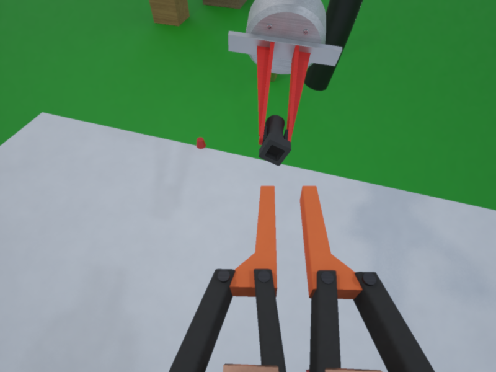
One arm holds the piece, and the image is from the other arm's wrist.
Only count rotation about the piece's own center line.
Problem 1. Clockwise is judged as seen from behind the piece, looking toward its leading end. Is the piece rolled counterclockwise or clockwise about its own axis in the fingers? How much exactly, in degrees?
counterclockwise, 20 degrees
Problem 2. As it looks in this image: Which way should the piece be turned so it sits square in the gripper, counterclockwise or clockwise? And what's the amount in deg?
counterclockwise, 20 degrees
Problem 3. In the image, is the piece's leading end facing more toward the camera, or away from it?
toward
